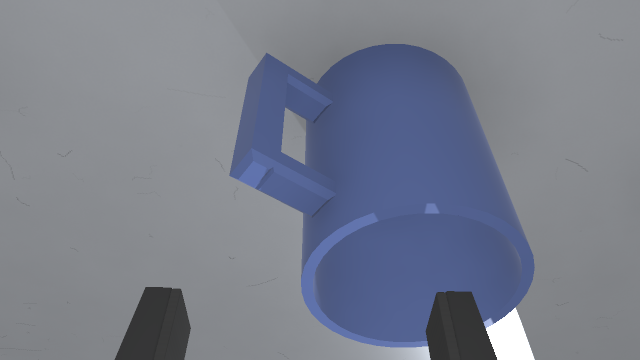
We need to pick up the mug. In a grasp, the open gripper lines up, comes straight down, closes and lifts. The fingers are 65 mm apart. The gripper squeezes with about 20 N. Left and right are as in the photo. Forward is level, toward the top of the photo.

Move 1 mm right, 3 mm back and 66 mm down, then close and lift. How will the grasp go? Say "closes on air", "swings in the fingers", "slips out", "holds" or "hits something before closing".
holds

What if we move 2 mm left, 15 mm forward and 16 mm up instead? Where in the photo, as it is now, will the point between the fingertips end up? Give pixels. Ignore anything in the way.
(296, 331)

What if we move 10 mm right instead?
(347, 309)

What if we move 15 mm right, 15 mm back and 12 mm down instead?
(361, 305)

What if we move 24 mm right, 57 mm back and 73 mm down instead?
(367, 244)

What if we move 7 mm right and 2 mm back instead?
(336, 314)

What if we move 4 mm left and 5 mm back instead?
(293, 319)
